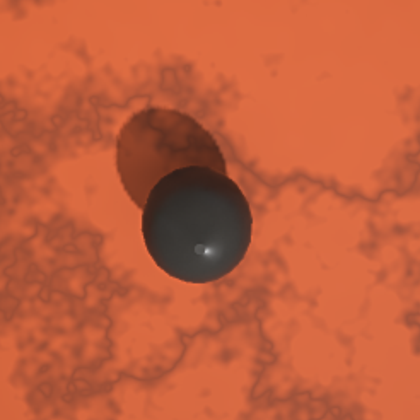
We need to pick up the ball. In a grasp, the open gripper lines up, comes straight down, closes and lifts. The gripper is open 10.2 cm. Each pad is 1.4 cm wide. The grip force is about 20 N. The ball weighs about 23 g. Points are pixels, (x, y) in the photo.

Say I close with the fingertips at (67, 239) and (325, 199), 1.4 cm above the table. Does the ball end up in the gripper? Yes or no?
Yes
